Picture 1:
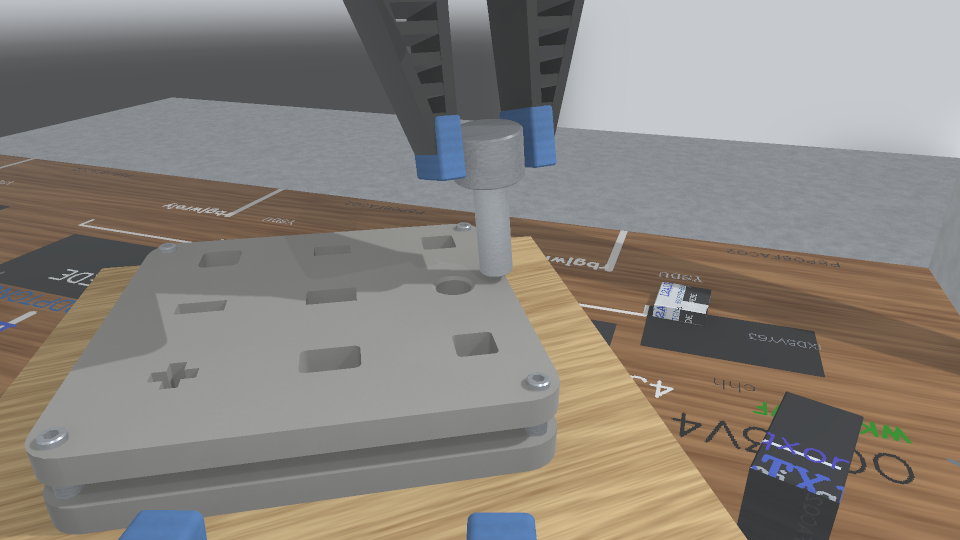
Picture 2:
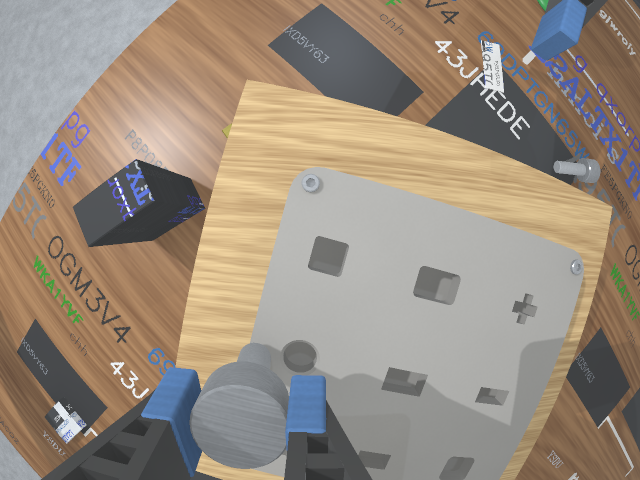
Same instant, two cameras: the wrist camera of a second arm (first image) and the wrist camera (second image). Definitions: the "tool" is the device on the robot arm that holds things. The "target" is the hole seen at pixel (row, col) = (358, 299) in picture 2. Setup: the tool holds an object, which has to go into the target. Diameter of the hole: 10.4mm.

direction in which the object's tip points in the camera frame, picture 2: [-0.09, -0.03, 1.00]
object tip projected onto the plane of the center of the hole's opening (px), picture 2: (256, 354)
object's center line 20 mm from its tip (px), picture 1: (491, 207)

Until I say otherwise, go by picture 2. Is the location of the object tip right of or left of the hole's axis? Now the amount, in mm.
13.0 mm left

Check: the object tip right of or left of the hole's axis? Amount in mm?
13.0 mm left
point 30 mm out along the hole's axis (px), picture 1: (451, 184)
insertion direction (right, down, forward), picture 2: [0.01, -0.06, 1.00]
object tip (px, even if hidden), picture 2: (255, 357)
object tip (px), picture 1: (496, 270)

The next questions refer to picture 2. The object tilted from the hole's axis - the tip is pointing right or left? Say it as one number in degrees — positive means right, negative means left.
-5.2
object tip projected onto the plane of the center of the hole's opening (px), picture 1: (496, 277)
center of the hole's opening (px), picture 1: (453, 285)

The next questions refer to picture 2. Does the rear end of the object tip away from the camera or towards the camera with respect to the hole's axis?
towards
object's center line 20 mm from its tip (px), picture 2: (249, 384)
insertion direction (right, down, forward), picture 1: [0.00, 0.91, 0.41]
